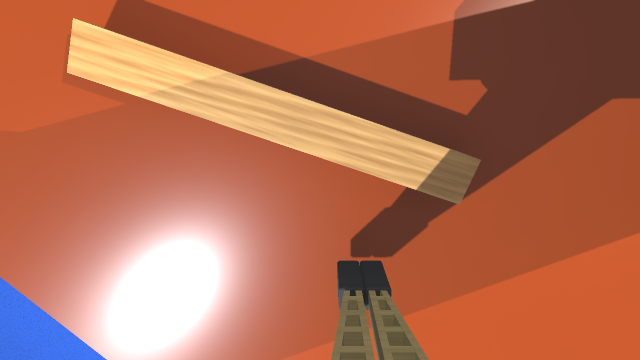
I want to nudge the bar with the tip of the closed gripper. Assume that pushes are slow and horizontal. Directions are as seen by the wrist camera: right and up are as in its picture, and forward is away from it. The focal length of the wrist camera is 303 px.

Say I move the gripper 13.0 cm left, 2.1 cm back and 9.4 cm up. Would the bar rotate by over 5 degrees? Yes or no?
No

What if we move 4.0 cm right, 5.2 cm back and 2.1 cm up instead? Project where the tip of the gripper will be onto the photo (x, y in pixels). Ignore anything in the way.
(522, 249)
